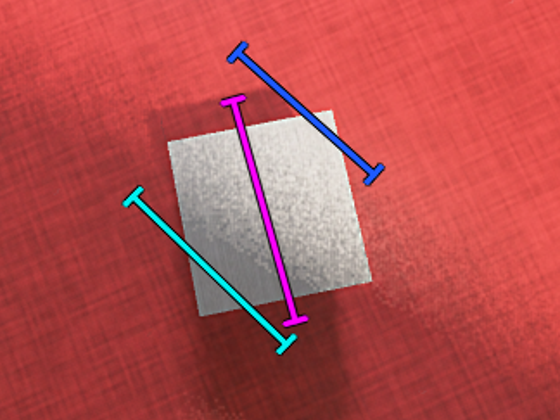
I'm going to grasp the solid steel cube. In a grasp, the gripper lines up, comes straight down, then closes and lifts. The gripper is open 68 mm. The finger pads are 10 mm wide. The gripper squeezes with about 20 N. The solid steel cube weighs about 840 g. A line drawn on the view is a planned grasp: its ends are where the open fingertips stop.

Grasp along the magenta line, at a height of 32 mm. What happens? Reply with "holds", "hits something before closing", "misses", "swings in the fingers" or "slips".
holds
